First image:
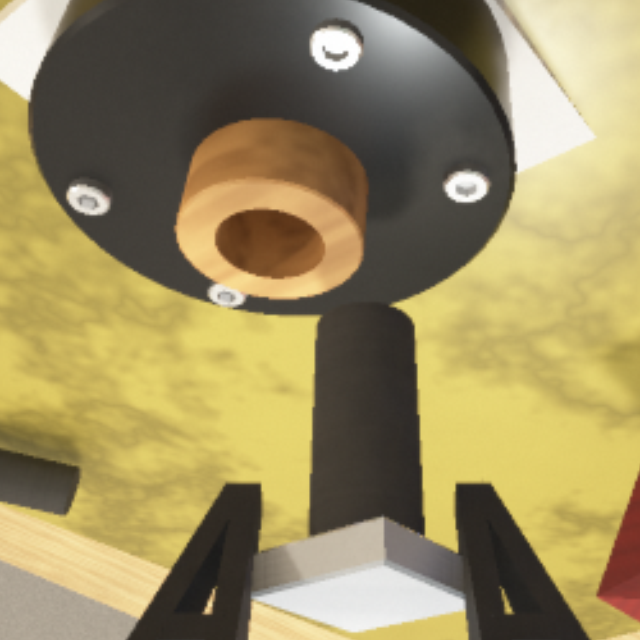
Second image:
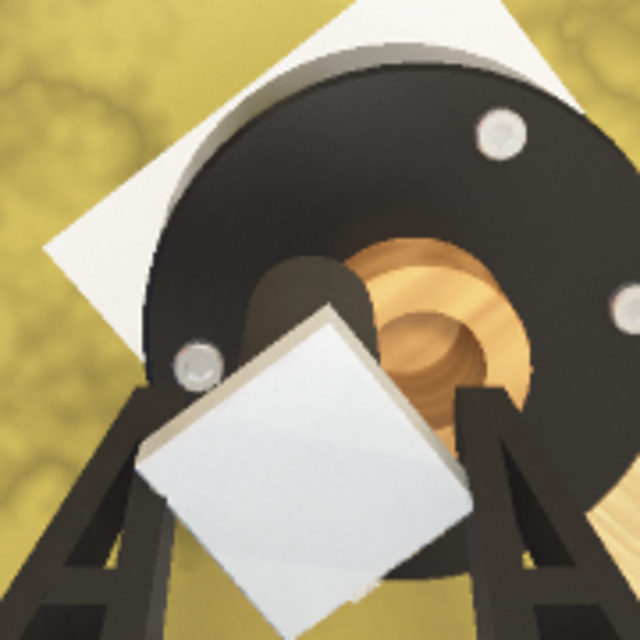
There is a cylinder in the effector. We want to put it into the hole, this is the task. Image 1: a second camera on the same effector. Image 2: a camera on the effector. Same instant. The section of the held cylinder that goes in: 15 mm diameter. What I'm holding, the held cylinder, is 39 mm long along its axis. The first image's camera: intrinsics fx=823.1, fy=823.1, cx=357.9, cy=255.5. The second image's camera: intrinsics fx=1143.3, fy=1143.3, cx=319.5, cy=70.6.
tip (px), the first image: (365,329)
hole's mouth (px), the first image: (269,245)
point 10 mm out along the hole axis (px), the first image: (261,301)
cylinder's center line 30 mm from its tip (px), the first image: (366,525)
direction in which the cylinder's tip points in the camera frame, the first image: [0.00, -0.78, 0.62]
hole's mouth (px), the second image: (423,372)
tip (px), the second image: (311,316)
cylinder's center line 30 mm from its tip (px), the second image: (308,437)
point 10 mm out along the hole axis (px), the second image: (435,407)
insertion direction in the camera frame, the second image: [-0.06, -0.16, 0.99]
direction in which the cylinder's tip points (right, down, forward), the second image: [0.00, -0.16, 0.99]
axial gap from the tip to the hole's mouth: 7 mm
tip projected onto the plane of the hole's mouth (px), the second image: (308,295)
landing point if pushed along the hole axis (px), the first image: (367,291)
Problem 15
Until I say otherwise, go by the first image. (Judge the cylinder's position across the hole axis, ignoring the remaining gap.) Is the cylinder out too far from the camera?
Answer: Yes
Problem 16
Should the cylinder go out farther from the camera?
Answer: No
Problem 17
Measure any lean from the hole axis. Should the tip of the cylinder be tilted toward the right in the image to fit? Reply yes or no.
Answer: yes
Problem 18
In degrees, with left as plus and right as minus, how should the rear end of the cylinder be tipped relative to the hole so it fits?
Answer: +3°
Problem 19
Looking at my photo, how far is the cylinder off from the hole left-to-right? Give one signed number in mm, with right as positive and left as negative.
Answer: +16 mm
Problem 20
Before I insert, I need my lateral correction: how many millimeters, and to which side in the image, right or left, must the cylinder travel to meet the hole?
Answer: 16 mm, left
